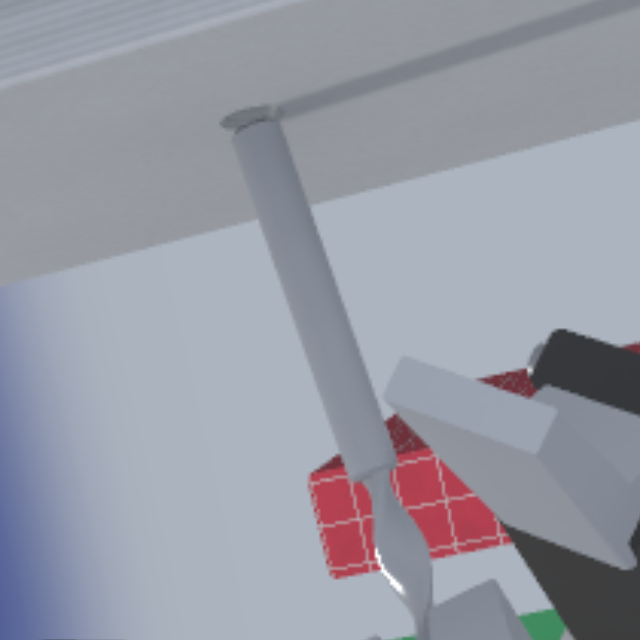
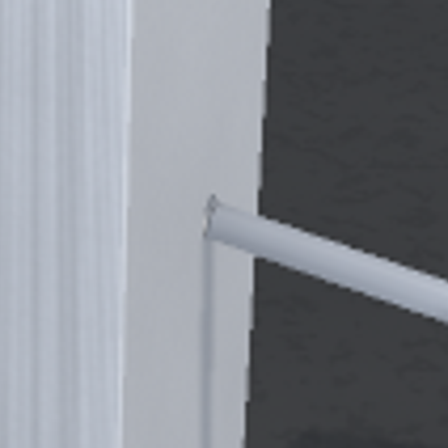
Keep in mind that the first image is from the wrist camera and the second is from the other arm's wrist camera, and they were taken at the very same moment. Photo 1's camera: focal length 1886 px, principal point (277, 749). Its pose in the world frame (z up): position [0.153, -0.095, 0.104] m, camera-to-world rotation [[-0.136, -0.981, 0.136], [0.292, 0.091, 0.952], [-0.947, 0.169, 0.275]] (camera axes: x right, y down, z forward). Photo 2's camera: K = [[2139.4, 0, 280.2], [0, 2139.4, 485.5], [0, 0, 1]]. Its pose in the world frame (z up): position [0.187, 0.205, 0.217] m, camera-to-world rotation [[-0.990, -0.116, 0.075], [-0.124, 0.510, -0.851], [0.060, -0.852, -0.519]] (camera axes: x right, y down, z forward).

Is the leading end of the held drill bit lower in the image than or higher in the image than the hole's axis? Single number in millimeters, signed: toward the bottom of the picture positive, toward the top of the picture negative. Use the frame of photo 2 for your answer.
0.1
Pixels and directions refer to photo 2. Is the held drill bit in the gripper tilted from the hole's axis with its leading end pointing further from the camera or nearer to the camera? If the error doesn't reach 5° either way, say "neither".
neither
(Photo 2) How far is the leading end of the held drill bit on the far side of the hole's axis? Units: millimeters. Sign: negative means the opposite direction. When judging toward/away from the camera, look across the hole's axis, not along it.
-0.7
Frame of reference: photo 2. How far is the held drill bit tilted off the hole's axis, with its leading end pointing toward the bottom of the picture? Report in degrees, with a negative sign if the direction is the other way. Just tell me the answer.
-9.1
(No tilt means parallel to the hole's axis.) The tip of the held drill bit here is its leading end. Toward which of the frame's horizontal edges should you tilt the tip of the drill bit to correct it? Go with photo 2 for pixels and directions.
Toward the bottom edge
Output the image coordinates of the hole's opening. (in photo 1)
(252, 118)
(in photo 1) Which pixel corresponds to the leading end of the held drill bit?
(253, 126)
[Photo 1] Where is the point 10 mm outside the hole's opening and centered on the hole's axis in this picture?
(279, 265)
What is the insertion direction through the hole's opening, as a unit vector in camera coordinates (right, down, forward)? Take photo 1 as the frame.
[-0.18, -0.98, -0.01]
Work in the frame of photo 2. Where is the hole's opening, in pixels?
(210, 217)
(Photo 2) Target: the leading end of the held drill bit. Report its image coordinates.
(211, 219)
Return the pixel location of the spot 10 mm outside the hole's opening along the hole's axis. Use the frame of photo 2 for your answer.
(311, 235)
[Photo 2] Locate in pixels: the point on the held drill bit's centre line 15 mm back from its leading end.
(359, 271)
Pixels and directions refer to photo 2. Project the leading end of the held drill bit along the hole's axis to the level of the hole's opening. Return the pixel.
(207, 218)
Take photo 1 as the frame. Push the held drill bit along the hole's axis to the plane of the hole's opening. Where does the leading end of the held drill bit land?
(252, 121)
